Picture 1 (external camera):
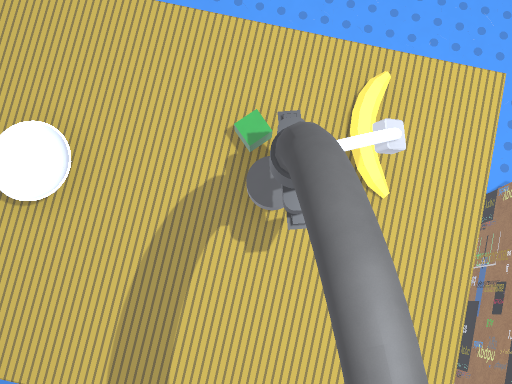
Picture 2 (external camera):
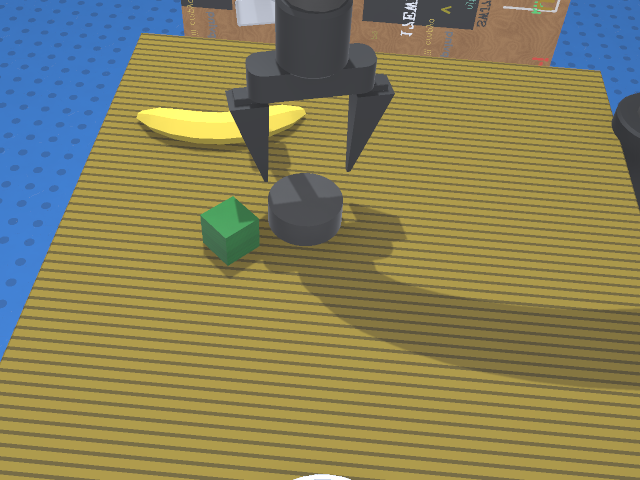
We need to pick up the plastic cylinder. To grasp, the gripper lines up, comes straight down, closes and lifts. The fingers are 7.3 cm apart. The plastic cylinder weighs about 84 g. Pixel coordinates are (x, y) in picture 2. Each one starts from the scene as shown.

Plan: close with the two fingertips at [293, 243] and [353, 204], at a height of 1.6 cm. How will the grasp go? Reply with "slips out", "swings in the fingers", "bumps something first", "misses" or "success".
slips out

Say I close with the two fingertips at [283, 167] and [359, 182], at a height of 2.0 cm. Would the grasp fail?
Yes.

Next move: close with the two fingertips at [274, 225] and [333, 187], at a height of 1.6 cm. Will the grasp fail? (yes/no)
no
